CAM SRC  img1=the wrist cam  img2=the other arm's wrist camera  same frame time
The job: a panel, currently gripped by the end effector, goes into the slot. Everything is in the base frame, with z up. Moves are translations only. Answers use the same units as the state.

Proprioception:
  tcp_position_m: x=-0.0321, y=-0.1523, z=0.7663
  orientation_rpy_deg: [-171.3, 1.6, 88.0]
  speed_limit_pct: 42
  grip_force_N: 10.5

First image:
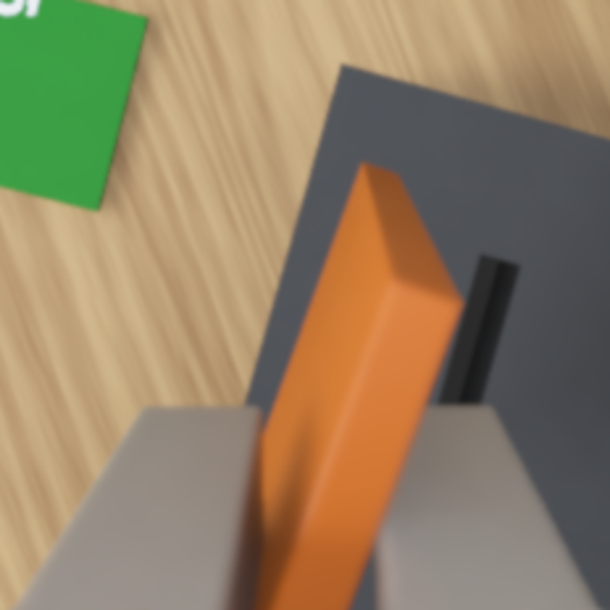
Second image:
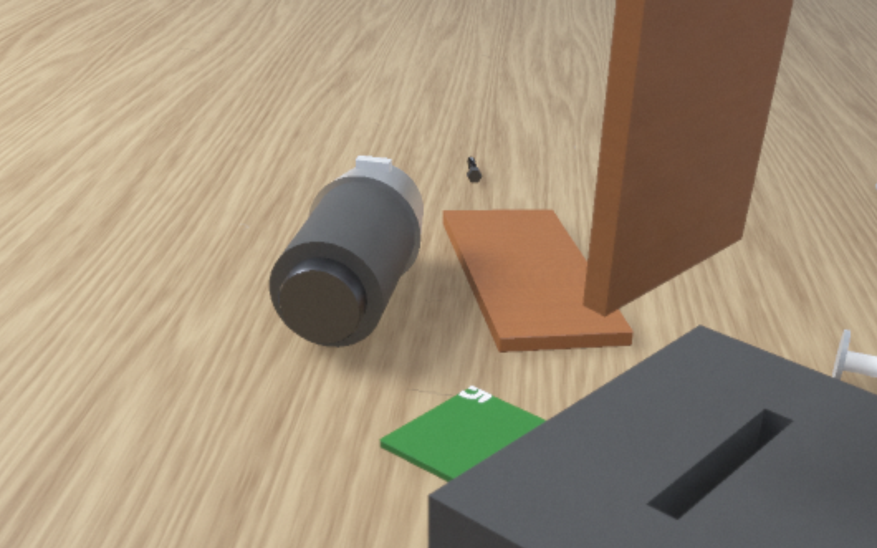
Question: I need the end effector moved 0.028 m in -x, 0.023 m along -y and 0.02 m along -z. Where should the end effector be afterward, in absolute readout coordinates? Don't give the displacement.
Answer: x=-0.0601, y=-0.1753, z=0.7463
